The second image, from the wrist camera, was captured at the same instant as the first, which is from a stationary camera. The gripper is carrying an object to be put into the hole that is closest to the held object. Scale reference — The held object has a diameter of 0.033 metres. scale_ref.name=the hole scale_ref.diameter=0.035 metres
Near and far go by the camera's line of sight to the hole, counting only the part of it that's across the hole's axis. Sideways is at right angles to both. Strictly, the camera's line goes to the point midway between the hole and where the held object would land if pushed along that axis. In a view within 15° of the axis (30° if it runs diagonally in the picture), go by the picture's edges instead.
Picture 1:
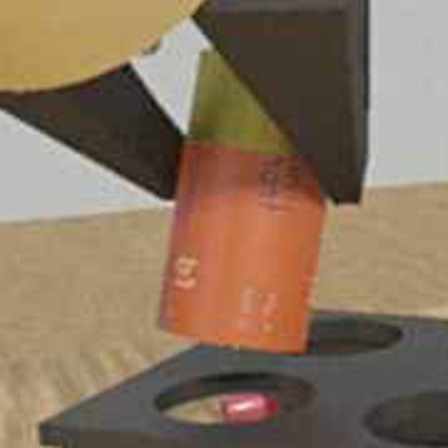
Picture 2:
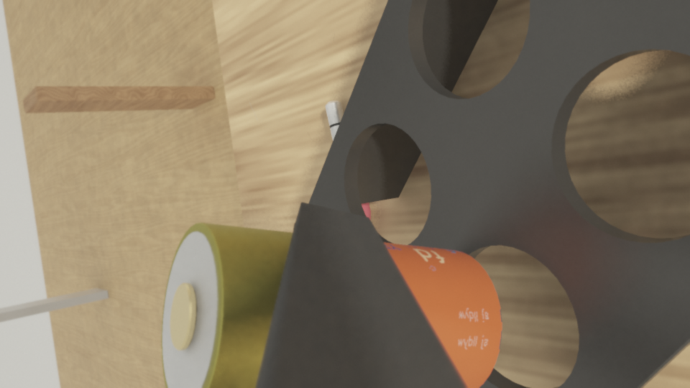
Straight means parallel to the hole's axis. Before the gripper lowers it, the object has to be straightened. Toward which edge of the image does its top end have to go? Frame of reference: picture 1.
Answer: Left

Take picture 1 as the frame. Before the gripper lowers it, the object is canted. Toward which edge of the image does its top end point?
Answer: Right

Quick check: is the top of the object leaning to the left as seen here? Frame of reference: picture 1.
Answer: No.

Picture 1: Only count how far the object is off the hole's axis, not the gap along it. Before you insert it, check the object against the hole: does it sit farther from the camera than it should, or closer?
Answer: Farther

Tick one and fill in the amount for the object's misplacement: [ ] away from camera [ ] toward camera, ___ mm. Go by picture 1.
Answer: Away from camera, 8.6 mm

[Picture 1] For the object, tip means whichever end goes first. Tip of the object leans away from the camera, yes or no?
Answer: No
